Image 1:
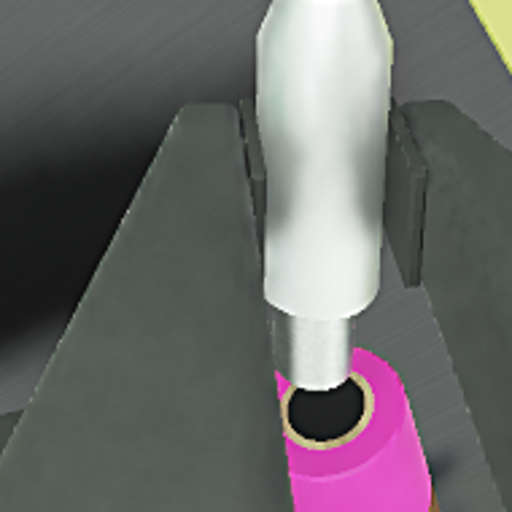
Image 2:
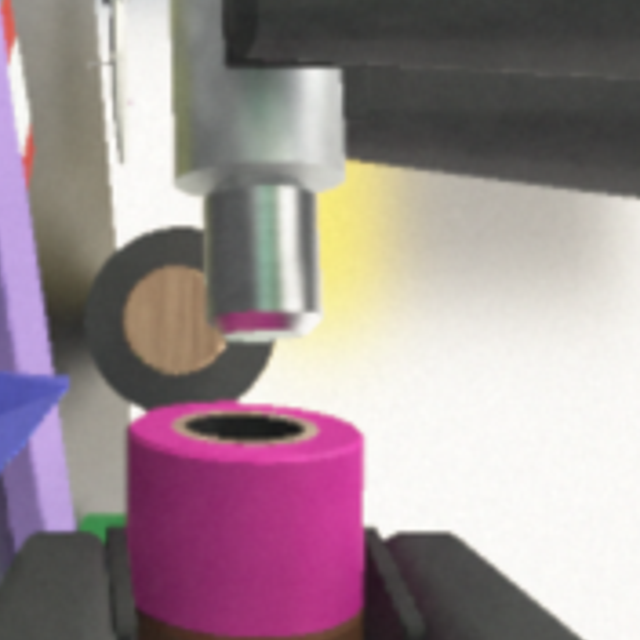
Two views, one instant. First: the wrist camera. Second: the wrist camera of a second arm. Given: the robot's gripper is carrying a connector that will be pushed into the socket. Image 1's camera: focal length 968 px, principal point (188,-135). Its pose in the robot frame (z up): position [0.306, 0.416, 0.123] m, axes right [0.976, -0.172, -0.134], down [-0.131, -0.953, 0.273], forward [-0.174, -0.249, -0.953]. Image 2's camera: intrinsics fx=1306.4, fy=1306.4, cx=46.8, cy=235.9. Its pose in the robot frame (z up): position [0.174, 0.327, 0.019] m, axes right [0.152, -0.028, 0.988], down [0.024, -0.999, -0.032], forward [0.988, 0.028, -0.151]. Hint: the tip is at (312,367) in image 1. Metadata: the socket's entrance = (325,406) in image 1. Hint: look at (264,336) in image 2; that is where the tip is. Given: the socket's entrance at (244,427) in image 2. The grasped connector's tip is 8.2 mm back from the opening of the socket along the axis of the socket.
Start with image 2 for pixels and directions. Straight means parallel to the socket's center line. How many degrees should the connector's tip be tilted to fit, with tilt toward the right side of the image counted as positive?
-3°

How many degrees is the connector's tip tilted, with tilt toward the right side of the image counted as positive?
3°

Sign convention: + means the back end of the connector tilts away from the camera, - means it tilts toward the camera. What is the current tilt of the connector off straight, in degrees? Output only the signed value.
+16

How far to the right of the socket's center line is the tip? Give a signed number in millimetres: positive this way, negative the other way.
1.7

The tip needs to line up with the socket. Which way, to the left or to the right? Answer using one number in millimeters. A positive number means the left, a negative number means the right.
1.7
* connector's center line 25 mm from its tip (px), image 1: (318,198)
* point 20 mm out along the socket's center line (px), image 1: (286,285)
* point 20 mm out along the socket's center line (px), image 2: (247,203)
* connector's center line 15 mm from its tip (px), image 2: (258,171)
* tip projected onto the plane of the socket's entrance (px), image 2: (263,427)
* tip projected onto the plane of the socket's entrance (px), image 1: (327,416)
